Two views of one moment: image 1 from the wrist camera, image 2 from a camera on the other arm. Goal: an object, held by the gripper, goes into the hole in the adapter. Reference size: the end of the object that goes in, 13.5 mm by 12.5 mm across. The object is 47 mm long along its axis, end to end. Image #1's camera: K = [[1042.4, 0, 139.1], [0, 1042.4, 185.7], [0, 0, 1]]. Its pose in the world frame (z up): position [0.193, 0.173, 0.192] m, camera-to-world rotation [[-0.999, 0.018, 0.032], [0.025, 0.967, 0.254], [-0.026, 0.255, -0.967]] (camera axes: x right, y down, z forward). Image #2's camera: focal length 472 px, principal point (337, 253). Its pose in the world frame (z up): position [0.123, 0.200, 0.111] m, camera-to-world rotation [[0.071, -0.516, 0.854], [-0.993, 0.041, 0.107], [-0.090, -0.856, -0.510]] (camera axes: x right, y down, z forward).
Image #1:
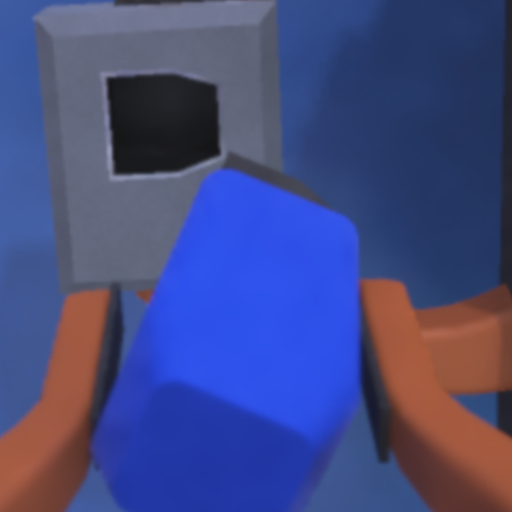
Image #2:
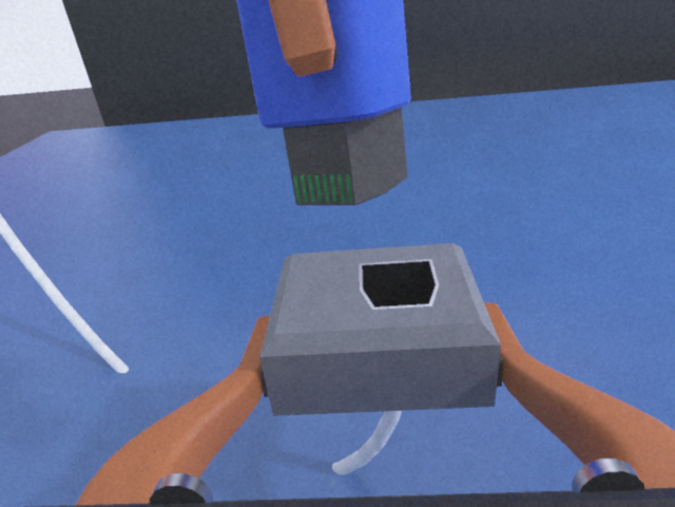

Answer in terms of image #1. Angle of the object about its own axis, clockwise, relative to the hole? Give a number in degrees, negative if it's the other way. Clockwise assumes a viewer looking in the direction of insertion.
25
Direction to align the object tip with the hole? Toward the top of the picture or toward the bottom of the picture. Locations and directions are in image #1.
Up
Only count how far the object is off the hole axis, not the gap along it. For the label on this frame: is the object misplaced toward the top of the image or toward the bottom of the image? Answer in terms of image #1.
Bottom
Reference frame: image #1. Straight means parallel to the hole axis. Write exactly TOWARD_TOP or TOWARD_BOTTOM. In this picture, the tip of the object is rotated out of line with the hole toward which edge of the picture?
TOWARD_TOP
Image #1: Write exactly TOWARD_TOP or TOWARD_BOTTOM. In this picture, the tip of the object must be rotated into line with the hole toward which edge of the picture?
TOWARD_BOTTOM
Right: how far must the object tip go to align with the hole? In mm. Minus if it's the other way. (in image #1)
-11.4
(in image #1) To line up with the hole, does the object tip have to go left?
Yes
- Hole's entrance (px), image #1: (164, 123)
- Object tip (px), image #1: (265, 225)
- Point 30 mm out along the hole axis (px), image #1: (157, 184)
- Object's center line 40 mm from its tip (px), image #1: (221, 419)
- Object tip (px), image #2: (348, 191)
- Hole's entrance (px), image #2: (398, 283)
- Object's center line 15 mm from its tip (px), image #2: (333, 76)
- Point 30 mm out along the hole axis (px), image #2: (392, 115)
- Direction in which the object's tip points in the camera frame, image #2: [0.14, 0.93, 0.35]
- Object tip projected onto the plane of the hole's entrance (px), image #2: (360, 323)
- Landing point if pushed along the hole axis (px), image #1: (252, 172)
